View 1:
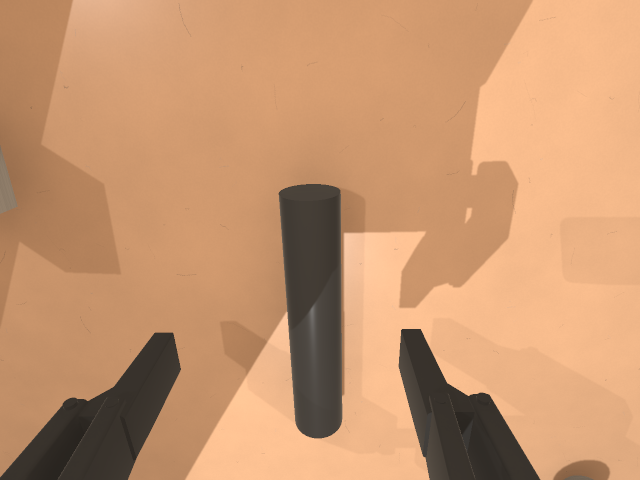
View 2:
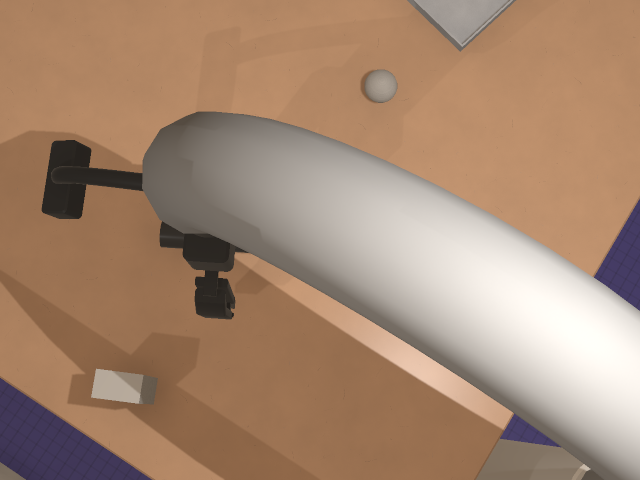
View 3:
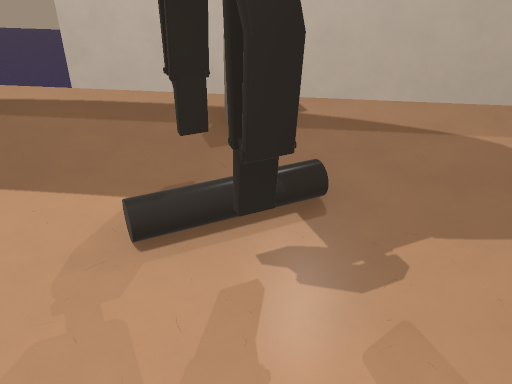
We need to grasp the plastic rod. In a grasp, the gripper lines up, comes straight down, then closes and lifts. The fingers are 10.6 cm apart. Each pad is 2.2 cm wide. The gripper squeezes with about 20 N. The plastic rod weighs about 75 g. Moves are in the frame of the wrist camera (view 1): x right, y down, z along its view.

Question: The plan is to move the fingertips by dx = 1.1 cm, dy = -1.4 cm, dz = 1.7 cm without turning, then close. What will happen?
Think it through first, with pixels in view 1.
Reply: Open fingertips: (209, 315) and (413, 311)
Their height above the table: 1.3 cm
Way in: clear.
The fingers overlap it by 1.5 cm from their tips.
Width at the pads: 2.7 cm
Once gripped, the pads press on it head-on.
Weight: about 75 g
Center of mass: (314, 320), 0.3 cm horizontally from the middle of where it's gripped
The pads can hold that.
Answer: It's held firmly, and lifts cleanly.

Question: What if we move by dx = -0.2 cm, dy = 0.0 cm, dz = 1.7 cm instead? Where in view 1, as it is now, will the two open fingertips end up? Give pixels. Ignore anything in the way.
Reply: (185, 342) and (388, 339)

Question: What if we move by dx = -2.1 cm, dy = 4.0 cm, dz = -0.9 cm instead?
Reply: (124, 445) and (357, 443)

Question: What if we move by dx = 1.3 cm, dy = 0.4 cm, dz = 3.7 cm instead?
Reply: (223, 339) and (408, 336)

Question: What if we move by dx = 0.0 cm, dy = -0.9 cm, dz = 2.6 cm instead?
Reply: (195, 320) and (389, 317)
